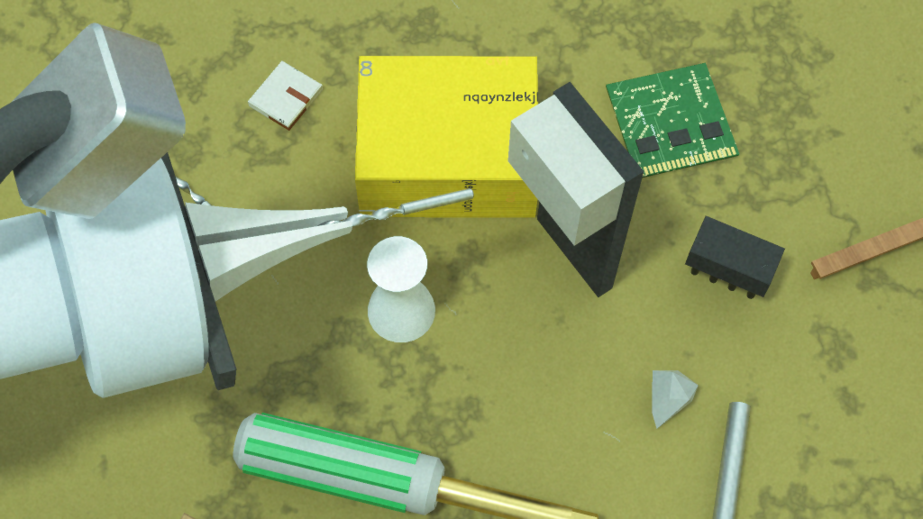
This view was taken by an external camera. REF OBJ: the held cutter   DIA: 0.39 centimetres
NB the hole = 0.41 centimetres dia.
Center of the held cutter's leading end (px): (471, 193)
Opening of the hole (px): (525, 154)
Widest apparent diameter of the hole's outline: 12 px
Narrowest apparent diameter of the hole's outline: 4 px
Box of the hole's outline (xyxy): [521, 149, 528, 160]
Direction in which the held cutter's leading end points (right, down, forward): [0.92, -0.23, 0.31]
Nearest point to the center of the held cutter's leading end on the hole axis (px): (472, 187)
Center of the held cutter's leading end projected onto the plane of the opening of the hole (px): (524, 160)

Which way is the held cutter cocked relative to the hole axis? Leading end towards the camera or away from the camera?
Away

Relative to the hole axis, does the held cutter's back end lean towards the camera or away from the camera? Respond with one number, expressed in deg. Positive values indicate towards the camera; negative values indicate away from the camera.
5

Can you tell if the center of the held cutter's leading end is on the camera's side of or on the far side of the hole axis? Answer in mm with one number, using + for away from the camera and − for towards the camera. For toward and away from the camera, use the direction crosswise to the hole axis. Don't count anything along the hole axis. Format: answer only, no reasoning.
4.1

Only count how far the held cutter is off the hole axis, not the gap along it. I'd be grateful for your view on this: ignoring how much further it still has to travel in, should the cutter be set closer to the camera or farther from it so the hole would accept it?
closer

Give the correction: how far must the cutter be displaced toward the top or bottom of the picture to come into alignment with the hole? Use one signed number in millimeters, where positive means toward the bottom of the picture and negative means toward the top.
-1.6 mm

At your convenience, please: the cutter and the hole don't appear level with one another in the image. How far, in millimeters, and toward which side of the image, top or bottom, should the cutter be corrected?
Toward the top, 1.6 mm
